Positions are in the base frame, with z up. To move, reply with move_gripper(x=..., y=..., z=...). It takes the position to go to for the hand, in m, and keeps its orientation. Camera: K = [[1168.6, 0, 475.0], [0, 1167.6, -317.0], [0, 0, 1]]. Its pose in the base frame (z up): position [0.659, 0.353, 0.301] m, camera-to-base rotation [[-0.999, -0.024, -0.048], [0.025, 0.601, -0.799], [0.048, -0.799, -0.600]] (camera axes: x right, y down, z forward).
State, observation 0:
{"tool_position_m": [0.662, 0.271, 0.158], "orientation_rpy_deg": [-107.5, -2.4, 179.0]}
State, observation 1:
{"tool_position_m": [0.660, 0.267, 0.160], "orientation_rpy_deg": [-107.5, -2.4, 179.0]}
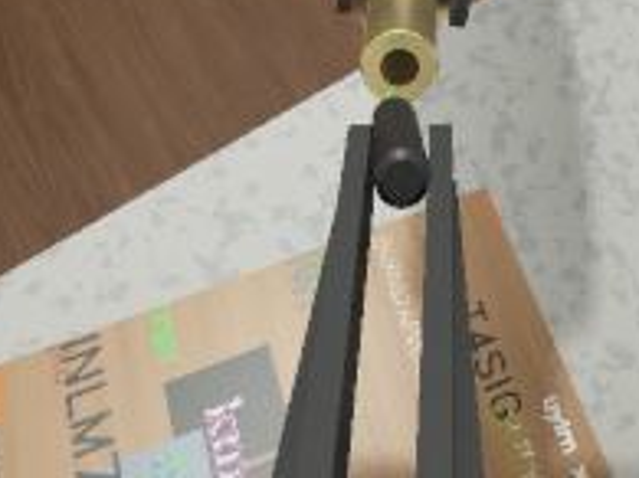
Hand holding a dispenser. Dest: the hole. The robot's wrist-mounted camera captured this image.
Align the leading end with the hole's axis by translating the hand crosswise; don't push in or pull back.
move_gripper(x=0.659, y=0.267, z=0.161)
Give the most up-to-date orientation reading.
[-107.5, -2.4, 179.0]
